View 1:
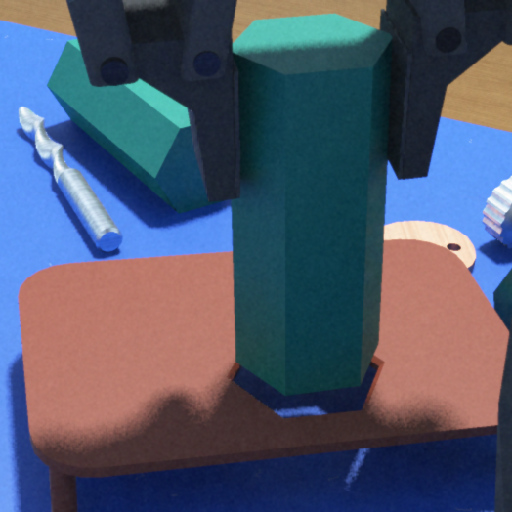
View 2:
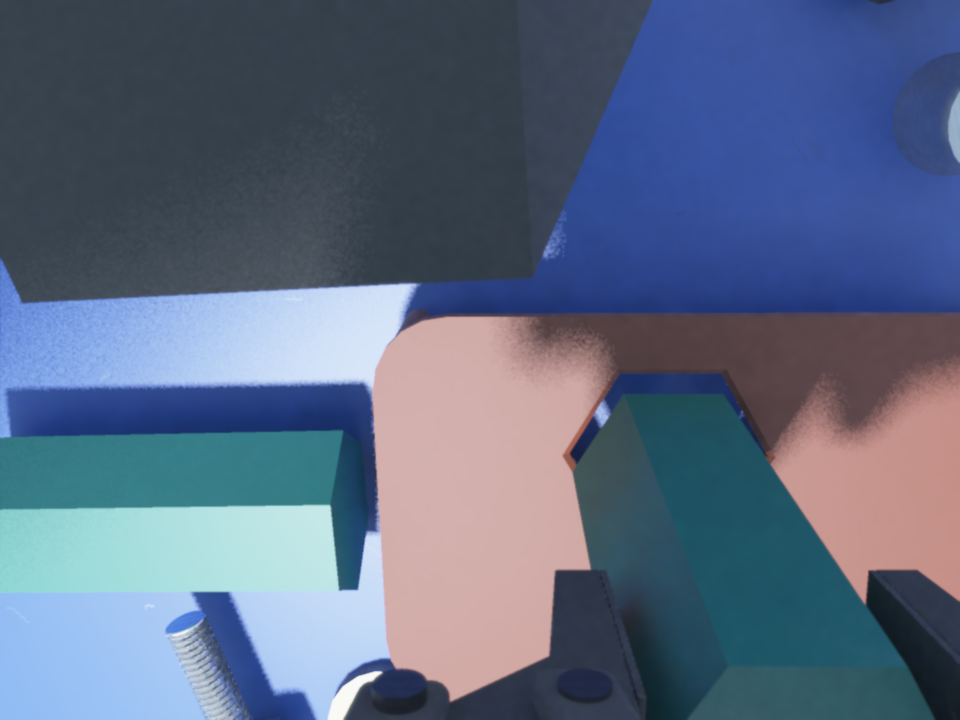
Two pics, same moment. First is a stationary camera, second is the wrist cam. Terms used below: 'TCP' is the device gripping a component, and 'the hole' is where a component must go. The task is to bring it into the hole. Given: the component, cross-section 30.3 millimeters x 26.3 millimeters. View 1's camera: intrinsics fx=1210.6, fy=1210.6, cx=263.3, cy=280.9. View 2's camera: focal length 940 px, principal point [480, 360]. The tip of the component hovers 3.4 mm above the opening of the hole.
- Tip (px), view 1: [307, 352]
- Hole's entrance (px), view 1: [306, 369]
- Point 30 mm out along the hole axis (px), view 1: [317, 246]
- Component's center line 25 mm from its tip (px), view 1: [309, 248]
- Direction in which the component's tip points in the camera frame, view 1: [0.01, 0.84, 0.54]
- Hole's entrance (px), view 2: [667, 456]
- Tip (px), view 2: [668, 472]
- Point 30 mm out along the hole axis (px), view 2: [695, 545]
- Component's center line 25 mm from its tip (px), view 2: [701, 552]
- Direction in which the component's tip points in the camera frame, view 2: [0.01, -0.31, 0.95]
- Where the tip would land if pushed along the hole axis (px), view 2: [665, 463]
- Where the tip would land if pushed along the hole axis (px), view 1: [306, 365]

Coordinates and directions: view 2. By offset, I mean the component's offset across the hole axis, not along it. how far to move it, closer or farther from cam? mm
closer, 1.1 mm

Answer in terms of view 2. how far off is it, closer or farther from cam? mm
farther, 1.1 mm

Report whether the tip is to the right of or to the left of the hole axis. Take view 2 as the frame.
Left

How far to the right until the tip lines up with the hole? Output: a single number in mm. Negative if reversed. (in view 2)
0.6

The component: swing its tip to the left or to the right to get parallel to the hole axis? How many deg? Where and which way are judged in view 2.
3 deg right

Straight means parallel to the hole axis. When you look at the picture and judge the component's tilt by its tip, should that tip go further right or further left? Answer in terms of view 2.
The tip should go further right.

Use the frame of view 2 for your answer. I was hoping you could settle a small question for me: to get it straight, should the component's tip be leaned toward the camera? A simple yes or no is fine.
No

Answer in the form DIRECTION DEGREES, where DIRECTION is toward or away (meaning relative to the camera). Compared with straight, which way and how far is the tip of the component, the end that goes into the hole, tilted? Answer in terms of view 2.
toward 2

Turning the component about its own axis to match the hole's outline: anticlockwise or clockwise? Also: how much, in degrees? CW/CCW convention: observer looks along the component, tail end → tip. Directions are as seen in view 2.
1 deg anticlockwise
